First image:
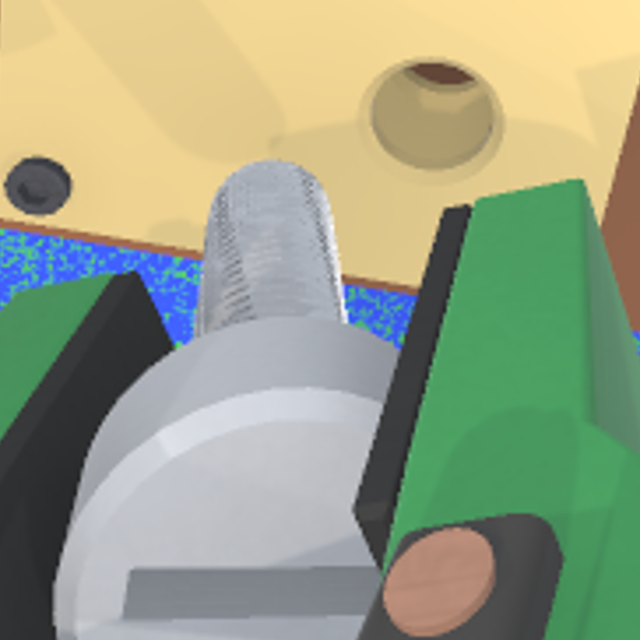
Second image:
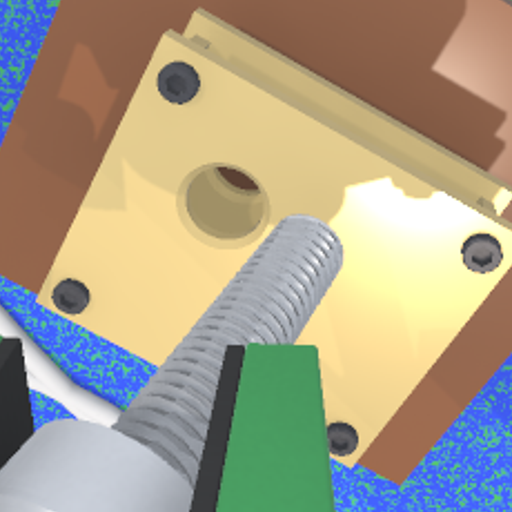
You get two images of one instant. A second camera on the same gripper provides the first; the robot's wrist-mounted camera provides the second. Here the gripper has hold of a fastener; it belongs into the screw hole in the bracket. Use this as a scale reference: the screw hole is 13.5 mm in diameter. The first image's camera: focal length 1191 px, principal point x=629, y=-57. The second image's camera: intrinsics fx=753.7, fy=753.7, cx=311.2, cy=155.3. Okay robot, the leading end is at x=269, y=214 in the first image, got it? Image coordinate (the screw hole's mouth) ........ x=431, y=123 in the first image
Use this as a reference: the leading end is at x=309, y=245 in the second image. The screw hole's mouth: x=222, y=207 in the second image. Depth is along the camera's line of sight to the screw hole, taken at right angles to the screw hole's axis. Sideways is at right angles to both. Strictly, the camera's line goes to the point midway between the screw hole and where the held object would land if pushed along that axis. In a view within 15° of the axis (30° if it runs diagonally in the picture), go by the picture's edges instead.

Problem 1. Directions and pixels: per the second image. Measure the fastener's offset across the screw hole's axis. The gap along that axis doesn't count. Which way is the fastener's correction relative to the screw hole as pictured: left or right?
Left
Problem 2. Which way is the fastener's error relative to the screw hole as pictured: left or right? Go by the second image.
Right
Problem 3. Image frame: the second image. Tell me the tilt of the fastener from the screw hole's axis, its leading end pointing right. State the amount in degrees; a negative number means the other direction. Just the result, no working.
12.8
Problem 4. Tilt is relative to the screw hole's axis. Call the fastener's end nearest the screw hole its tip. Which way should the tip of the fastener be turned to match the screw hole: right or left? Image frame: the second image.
Left
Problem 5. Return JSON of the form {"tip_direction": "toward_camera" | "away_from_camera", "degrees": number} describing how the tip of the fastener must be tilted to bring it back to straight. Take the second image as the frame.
{"tip_direction": "away_from_camera", "degrees": 12.8}
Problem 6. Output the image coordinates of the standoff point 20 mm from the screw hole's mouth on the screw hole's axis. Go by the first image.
x=409, y=228
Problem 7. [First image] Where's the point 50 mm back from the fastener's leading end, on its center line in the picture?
x=274, y=509
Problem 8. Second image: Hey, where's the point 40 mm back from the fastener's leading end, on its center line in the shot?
x=163, y=448
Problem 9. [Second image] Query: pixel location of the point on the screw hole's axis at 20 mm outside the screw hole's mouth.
x=191, y=267
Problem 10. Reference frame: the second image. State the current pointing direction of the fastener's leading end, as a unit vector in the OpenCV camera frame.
[0.39, -0.45, 0.80]
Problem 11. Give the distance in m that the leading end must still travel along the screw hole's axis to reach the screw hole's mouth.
0.0109 m
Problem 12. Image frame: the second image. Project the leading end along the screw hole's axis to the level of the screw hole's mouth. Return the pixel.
x=317, y=214
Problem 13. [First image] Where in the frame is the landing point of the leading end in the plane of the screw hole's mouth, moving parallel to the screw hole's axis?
x=292, y=157
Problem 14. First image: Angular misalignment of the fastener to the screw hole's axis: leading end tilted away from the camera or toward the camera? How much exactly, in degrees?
away, 15.5 deg
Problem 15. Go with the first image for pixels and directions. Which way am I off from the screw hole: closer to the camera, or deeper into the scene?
Deeper into the scene.
